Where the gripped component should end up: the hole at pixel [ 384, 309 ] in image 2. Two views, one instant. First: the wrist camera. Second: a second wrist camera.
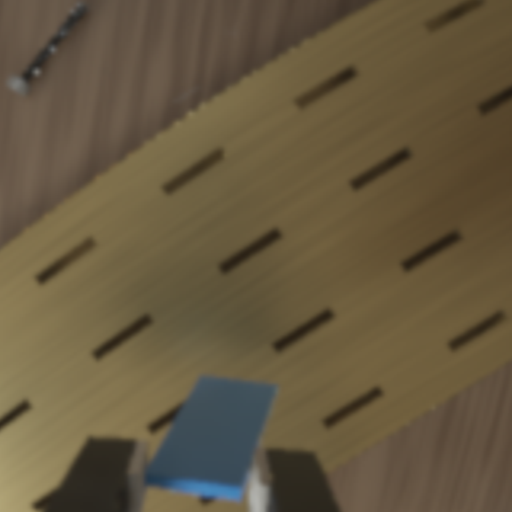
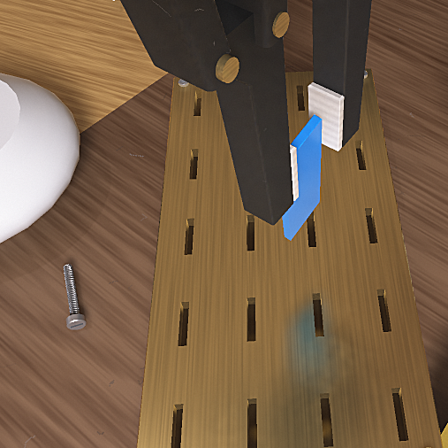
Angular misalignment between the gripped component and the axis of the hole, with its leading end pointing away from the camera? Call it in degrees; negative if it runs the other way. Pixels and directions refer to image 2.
14

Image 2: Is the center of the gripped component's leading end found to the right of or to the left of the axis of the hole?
Left

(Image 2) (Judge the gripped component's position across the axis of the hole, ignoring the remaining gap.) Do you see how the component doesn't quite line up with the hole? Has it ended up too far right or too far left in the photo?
It's ended up too far left.

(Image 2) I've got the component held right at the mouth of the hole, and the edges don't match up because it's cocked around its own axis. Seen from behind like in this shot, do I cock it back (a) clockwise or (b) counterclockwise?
b

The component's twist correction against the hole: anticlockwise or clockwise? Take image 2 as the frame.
The twist correction is anticlockwise.

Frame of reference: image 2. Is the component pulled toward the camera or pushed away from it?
pushed

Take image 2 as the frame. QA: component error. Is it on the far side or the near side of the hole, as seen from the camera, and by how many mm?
Far side, 17.1 mm

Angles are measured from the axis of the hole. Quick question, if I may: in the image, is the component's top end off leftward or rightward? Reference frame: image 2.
It is off 2° rightward.

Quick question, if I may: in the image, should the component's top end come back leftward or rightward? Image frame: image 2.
It should come back 2° leftward.
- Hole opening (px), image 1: (228, 484)
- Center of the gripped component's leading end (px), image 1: (239, 384)
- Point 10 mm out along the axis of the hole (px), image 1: (229, 497)
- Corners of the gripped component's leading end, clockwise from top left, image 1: (200, 374), (278, 384), (277, 395), (200, 385)
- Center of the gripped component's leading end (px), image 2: (302, 219)
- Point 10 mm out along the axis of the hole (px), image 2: (386, 296)
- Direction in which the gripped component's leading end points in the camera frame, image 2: [-0.03, 0.33, 0.94]
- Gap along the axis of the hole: 0.0316 m
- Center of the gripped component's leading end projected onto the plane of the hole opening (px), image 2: (304, 268)
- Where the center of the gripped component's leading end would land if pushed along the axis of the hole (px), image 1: (234, 357)

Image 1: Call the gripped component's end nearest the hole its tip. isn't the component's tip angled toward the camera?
yes

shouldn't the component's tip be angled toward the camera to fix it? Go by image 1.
no
